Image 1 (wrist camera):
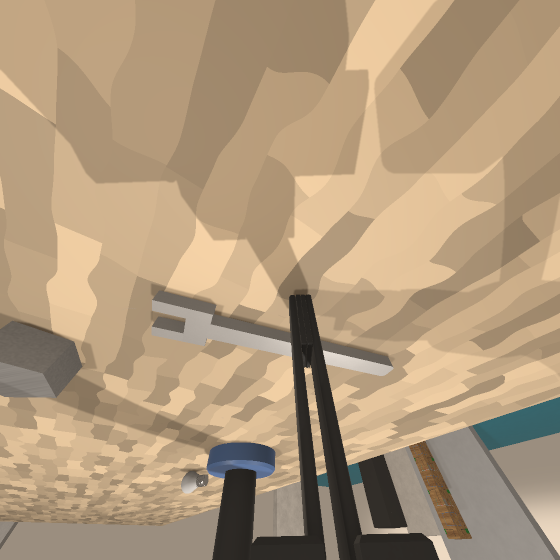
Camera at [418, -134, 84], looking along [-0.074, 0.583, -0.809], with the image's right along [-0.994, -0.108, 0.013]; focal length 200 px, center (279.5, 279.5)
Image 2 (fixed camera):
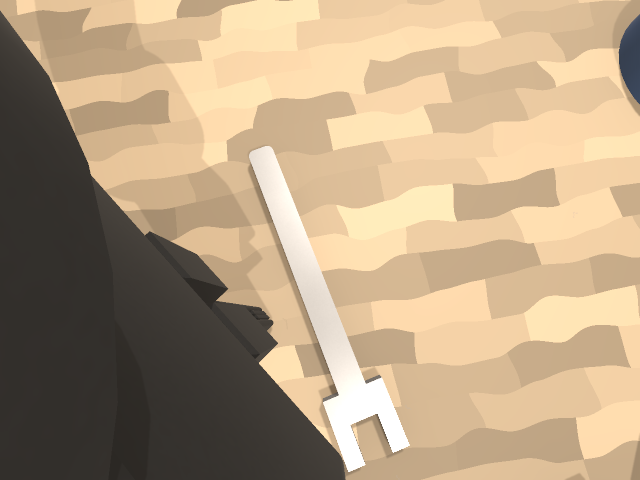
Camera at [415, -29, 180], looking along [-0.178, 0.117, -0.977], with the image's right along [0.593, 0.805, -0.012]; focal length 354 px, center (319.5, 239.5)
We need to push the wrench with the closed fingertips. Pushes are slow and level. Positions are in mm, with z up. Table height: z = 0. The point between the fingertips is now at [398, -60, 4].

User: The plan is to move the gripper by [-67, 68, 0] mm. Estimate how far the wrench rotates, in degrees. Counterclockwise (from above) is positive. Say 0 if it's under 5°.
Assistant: -14

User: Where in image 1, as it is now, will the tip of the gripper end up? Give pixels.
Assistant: [371, 377]
